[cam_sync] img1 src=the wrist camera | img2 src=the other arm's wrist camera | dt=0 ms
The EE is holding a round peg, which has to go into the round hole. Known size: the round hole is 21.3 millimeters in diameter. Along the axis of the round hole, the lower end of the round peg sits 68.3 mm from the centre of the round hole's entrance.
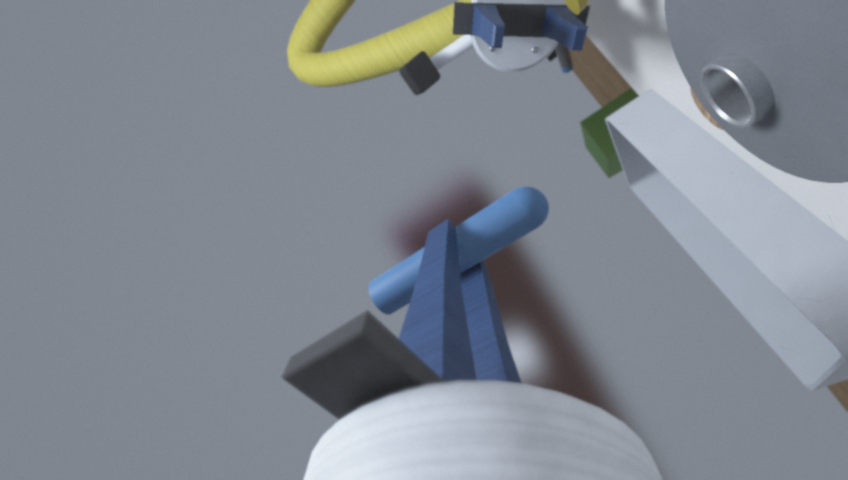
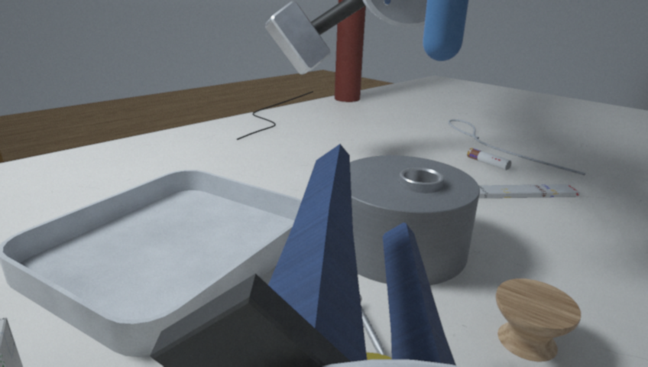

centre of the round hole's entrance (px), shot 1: (725, 97)
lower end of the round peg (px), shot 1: (545, 196)
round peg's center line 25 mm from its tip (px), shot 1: (496, 226)
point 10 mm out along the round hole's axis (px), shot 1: (695, 115)
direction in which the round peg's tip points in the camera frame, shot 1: [0.79, -0.51, -0.34]
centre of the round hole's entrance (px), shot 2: (421, 175)
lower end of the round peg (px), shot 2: (440, 60)
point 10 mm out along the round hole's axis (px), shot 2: (423, 159)
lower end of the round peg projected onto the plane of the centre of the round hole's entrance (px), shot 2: (424, 180)
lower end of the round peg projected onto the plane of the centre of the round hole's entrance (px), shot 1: (710, 94)

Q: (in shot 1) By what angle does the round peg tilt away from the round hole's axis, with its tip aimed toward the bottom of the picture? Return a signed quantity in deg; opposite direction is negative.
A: 0.1

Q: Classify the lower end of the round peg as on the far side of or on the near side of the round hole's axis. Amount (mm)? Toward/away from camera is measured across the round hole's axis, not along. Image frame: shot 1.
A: 7.4 mm to the far side

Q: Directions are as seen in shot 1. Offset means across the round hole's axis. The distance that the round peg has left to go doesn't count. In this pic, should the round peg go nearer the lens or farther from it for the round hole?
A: Nearer

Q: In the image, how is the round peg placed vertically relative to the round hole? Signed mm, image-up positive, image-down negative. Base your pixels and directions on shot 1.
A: +3.7 mm

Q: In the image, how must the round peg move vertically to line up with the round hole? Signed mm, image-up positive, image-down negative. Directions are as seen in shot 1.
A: -3.7 mm
